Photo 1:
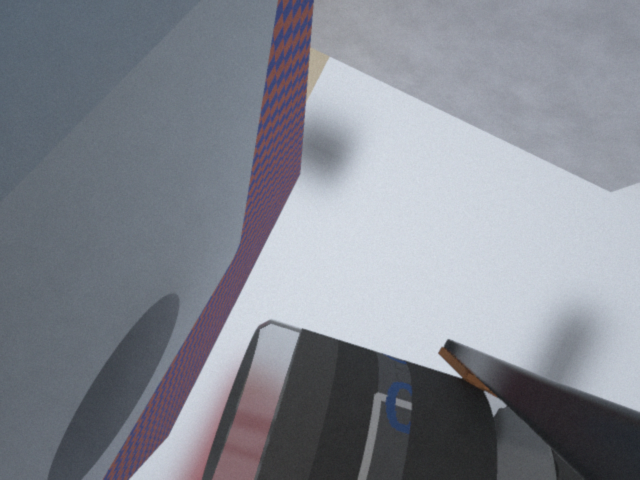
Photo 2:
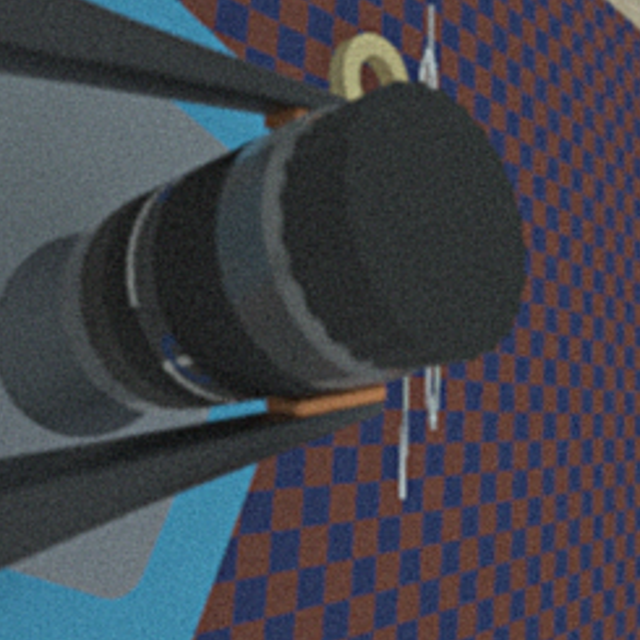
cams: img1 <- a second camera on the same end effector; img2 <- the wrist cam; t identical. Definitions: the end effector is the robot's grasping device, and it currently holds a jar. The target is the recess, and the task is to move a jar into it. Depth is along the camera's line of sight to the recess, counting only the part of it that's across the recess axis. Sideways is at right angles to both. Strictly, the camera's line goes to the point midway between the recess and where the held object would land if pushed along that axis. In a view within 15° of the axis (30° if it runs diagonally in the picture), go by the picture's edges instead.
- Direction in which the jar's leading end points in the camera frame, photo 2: [-0.72, 0.22, 0.66]
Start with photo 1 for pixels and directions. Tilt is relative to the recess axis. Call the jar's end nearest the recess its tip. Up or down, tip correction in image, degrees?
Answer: Up 7.7°
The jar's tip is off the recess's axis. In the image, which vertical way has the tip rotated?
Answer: Down
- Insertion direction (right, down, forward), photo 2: [-0.74, 0.08, 0.67]
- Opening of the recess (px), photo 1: (123, 388)
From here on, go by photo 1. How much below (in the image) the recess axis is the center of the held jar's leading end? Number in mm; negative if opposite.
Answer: -5.0
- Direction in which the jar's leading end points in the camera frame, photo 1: [-0.95, -0.30, 0.00]
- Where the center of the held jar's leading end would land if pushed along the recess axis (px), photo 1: (135, 365)
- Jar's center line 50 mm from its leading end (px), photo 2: (334, 251)
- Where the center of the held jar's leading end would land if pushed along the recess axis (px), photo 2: (99, 309)
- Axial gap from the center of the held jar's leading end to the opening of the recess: 22.3 mm
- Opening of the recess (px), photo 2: (96, 333)
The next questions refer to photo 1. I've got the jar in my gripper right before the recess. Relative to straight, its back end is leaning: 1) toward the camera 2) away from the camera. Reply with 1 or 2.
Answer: 1
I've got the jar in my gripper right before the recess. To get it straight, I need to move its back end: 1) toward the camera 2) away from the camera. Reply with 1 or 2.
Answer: 2
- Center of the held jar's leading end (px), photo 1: (231, 411)
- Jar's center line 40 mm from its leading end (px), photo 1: (412, 469)
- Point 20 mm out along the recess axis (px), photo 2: (147, 333)
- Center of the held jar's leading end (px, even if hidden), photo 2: (157, 306)
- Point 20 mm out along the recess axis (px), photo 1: (209, 430)
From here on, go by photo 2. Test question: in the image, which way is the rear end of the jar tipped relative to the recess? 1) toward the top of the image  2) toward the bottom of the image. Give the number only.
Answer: 1
